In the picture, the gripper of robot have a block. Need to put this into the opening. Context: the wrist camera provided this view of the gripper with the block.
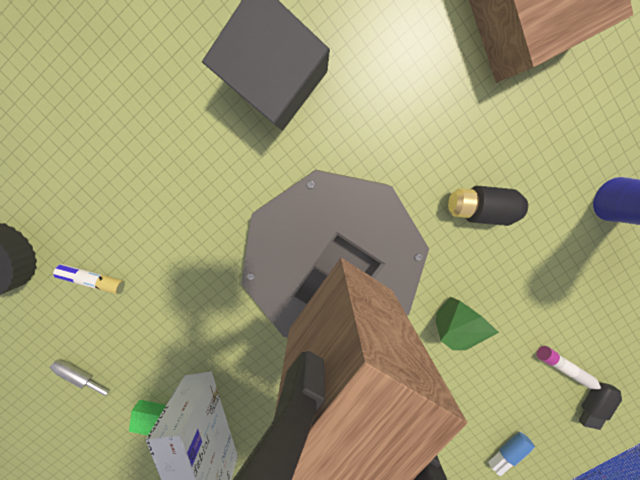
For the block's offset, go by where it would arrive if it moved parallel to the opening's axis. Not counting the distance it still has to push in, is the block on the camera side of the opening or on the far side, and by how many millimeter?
On the far side, 2.3 mm.
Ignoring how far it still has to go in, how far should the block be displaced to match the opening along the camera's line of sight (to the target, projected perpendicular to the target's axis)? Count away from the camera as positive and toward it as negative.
-2.3 mm
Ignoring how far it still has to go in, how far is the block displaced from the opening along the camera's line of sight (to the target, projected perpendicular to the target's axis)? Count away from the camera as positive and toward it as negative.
+2.3 mm
